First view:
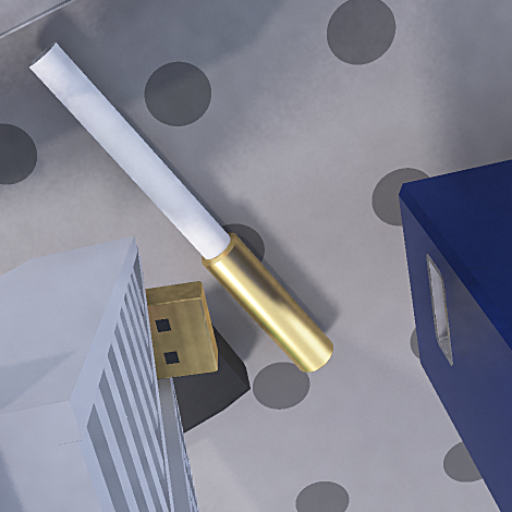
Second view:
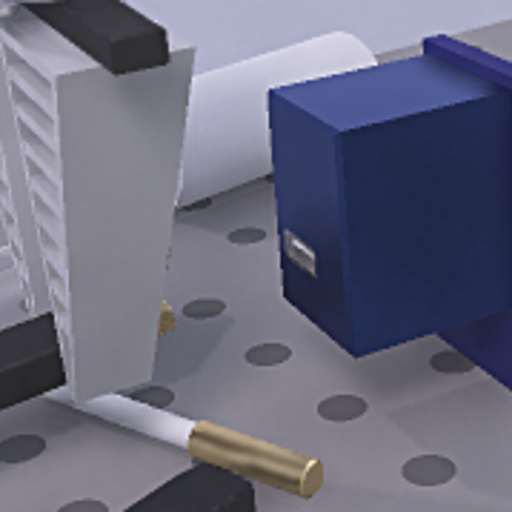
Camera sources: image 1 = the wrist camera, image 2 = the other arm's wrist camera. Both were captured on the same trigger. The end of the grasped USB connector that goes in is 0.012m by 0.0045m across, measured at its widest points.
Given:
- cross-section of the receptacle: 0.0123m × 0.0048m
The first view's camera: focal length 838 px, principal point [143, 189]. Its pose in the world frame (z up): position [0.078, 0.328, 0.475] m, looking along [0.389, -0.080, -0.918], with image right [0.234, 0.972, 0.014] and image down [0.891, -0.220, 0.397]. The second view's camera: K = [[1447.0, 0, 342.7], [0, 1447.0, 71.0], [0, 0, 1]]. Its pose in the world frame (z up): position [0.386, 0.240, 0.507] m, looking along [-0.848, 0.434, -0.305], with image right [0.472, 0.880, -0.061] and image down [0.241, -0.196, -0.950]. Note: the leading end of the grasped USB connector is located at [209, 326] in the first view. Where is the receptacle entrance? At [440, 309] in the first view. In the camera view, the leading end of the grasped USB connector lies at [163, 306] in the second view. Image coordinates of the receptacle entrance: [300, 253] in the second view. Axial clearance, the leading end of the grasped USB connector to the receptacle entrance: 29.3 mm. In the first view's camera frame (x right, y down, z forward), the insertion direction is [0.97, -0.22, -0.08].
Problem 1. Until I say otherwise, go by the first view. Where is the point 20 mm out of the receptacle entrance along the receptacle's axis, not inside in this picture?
[285, 342]
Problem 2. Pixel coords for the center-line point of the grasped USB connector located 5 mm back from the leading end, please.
[173, 331]
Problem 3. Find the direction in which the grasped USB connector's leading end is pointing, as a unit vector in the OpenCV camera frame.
[0.97, -0.17, -0.18]
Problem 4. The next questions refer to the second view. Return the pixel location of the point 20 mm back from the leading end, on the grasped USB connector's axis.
[66, 344]
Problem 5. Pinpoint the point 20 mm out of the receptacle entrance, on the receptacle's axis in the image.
[209, 278]
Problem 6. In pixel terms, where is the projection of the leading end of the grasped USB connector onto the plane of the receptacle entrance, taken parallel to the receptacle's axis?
[297, 268]
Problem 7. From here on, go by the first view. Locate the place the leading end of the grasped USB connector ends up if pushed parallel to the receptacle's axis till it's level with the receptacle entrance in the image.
[427, 279]
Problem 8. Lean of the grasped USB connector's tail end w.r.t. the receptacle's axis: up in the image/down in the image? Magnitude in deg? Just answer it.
up, 4°
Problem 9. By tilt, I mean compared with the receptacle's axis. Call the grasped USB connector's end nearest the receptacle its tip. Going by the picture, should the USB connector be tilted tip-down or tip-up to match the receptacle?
tip-up
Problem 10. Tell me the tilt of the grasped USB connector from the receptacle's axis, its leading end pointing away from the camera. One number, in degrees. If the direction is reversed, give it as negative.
-5
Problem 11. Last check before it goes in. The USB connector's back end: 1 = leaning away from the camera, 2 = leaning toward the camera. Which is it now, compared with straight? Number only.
1
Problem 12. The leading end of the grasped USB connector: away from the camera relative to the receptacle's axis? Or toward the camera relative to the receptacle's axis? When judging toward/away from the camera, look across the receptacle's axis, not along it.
away
